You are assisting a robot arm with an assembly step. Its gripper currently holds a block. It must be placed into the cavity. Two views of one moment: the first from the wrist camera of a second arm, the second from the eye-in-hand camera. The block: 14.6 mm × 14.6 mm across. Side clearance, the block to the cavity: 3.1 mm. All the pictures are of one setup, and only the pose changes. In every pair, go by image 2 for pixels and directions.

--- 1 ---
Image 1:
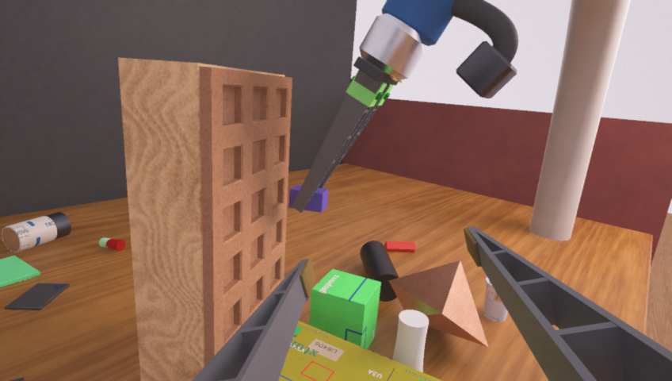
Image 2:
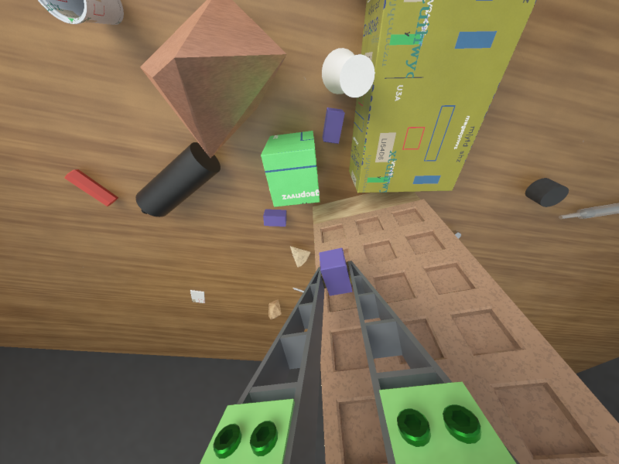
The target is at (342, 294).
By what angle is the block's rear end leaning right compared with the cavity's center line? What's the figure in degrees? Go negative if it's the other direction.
0.0

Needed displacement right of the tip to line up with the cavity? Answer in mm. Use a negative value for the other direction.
0.0

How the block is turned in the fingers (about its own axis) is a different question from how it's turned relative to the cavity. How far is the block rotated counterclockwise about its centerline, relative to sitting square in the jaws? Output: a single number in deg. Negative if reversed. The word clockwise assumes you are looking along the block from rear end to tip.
0.0

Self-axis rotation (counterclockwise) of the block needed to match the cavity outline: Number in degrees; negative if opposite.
0.0

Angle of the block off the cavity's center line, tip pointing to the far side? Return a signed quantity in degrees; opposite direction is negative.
0.0
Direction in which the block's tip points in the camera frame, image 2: [0.26, 0.75, 0.60]
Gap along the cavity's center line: 11.3 mm

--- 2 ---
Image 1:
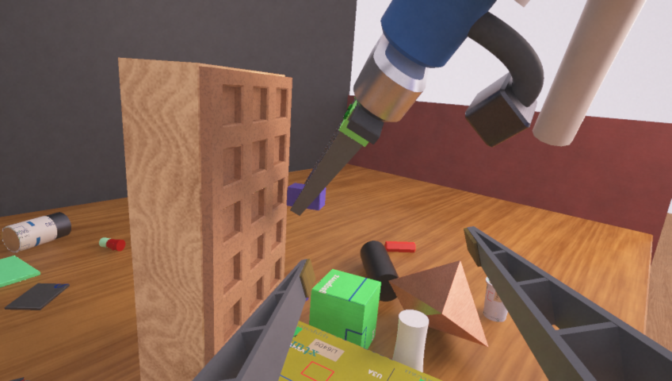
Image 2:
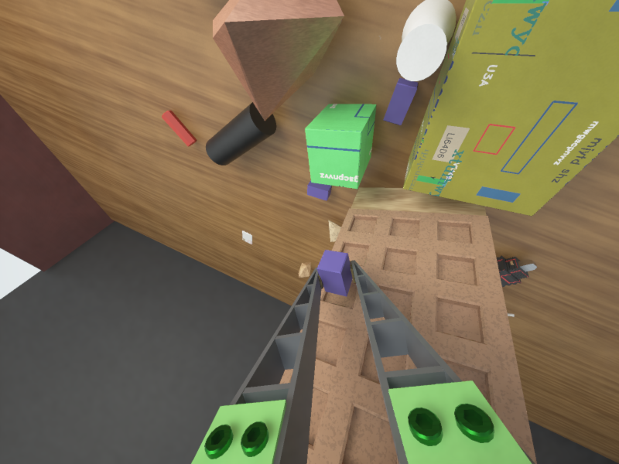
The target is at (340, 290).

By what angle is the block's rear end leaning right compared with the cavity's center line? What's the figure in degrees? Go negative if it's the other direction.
0.0

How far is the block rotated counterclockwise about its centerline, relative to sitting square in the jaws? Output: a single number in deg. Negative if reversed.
-25.0

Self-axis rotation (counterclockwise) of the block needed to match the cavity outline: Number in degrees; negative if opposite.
0.0

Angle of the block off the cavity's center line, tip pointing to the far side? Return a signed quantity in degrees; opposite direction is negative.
0.0
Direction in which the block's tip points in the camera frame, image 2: [0.25, 0.70, 0.67]
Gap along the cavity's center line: 9.7 mm

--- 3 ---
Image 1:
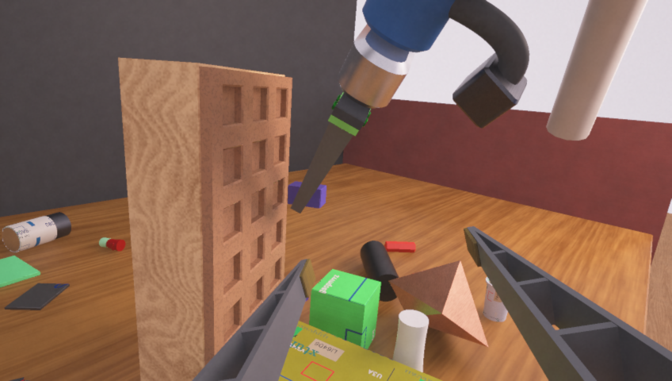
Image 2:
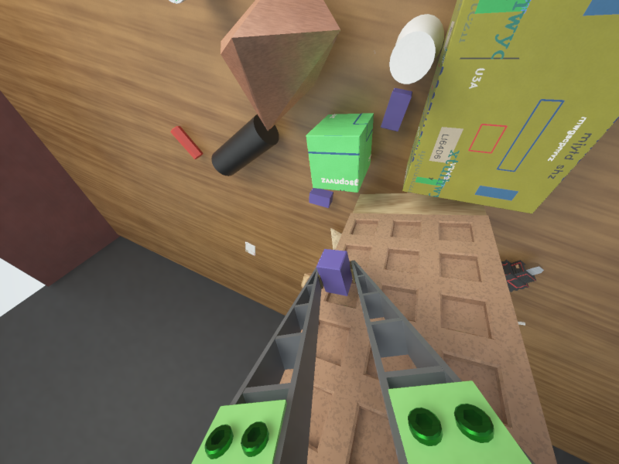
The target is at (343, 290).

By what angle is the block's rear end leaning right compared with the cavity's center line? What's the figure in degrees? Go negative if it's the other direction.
-0.2

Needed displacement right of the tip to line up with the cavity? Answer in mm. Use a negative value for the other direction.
1.6

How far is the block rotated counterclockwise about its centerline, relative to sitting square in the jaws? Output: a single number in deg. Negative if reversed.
-24.0

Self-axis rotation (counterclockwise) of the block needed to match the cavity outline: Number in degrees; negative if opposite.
0.0

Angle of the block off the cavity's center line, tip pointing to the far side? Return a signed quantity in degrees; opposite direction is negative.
0.4
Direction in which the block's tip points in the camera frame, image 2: [0.27, 0.75, 0.61]
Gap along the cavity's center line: 9.7 mm

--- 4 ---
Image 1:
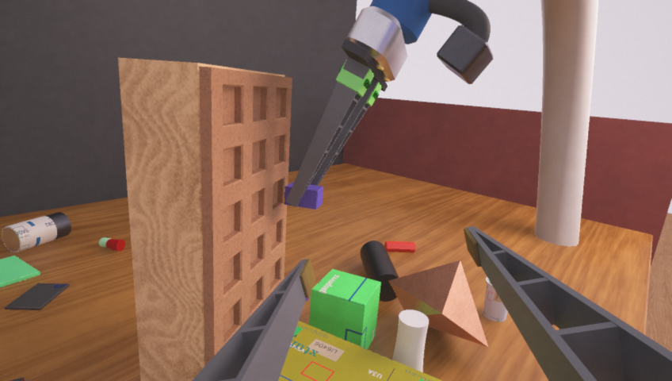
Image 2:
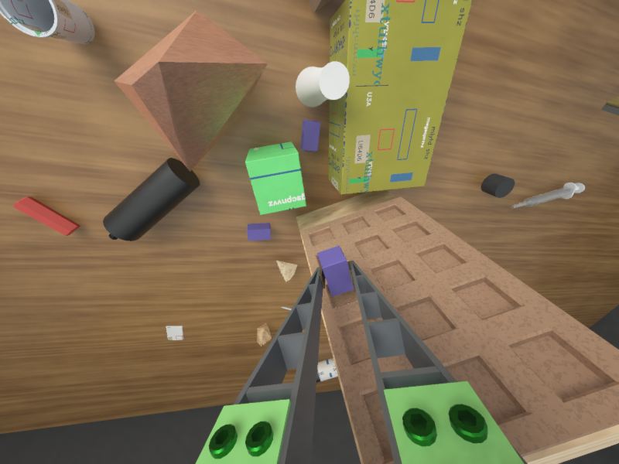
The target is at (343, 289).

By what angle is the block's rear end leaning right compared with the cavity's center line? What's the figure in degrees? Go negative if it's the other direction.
0.3

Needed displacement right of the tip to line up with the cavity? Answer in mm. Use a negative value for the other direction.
1.8

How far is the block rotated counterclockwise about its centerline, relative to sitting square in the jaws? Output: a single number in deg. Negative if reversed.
10.6

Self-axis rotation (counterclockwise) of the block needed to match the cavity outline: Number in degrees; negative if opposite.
0.0

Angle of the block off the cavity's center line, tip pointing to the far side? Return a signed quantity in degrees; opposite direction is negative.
-0.1
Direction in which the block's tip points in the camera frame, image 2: [0.27, 0.80, 0.54]
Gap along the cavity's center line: 6.7 mm

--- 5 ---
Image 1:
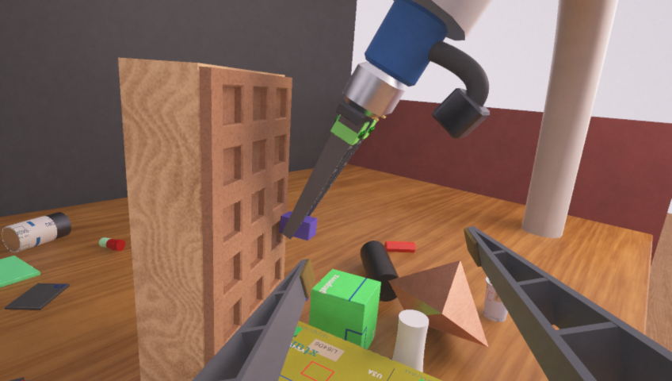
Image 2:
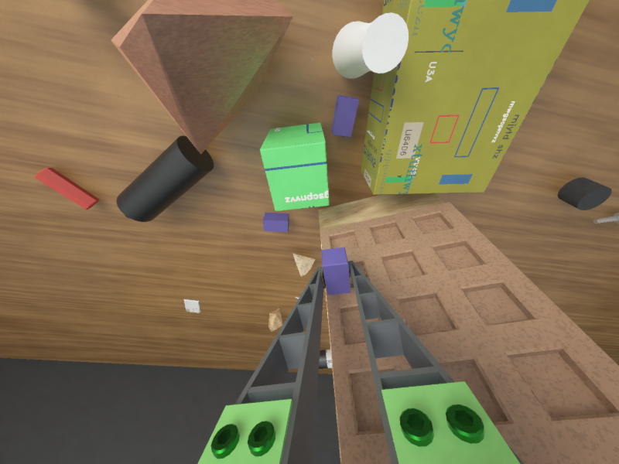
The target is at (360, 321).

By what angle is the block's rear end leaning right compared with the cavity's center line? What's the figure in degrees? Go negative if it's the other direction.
6.1

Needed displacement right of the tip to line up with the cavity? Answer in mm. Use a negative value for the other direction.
7.4

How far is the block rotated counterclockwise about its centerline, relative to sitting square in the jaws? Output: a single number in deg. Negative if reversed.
-0.4

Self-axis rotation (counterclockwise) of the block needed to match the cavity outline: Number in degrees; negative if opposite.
0.6

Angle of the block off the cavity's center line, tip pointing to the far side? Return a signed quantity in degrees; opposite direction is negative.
-2.9
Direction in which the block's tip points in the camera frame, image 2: [0.16, 0.81, 0.57]
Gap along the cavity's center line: 1.2 mm

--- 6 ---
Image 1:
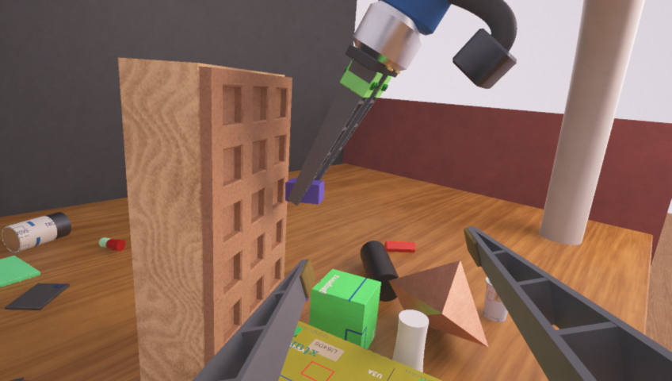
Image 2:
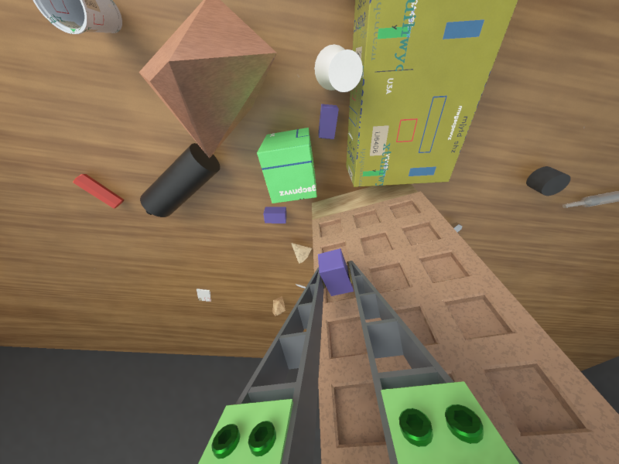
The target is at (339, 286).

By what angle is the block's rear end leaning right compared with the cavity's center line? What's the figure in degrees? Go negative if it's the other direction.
-2.3

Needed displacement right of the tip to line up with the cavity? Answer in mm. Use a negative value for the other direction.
-1.4

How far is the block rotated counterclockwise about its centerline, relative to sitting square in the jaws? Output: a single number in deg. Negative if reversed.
0.1

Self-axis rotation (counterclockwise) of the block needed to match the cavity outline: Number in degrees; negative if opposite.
-0.2

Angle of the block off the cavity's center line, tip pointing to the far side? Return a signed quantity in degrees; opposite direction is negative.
2.0
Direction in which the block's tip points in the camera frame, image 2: [0.33, 0.71, 0.62]
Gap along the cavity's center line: 8.6 mm
